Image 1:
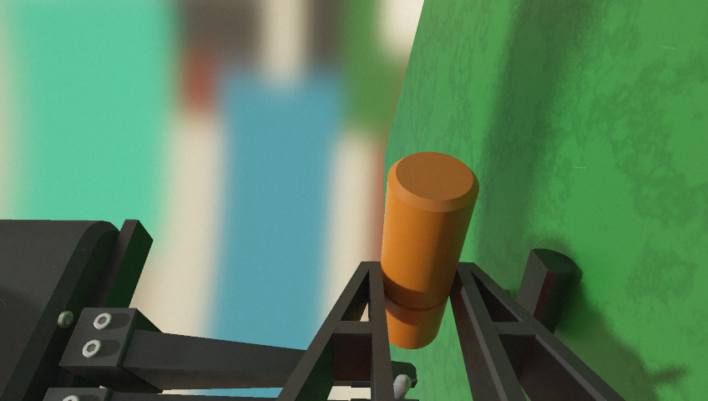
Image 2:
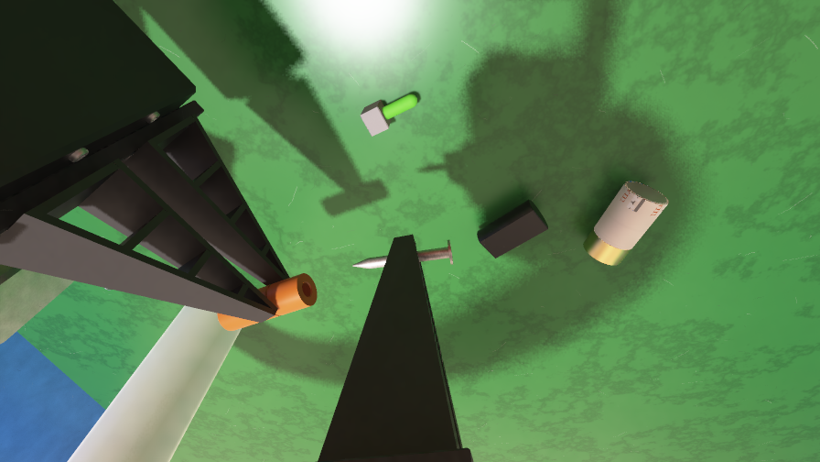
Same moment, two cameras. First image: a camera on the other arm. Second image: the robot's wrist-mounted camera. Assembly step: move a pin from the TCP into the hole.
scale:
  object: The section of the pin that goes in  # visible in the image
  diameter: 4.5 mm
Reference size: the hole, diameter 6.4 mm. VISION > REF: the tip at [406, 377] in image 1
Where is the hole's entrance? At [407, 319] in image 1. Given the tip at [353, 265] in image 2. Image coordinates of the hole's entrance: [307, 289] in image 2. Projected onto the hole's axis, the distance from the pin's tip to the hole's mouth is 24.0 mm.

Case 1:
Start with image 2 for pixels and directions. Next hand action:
Swing the pin's tail end 10° up in the image and 7° closer to the camera, pivoting on its tip. Move the pin 3.4 mm down in the image. Then guide it straight in.
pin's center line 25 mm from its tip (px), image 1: [396, 394]
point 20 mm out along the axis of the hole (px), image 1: [400, 359]
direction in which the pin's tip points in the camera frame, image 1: [0.02, -0.58, -0.81]
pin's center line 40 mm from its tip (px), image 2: [448, 252]
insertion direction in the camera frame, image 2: [-0.92, 0.32, 0.23]
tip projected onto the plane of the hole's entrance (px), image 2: [304, 282]
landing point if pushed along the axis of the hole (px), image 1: [416, 331]
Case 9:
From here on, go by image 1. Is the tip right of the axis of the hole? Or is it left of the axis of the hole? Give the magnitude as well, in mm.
right, 2.4 mm
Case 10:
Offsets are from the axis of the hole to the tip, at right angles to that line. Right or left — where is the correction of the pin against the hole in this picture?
Left
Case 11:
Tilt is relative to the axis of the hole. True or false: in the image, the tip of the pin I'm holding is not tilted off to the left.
True
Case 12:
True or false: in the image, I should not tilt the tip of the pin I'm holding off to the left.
False
